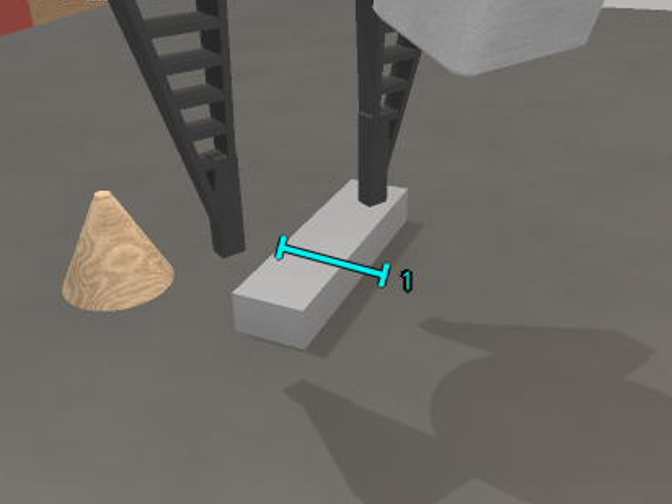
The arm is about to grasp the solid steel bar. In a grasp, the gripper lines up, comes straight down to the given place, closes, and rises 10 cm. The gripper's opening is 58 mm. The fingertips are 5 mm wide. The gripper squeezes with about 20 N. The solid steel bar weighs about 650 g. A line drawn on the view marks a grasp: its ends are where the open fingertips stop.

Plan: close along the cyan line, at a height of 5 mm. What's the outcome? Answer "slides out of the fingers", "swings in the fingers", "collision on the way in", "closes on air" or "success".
success
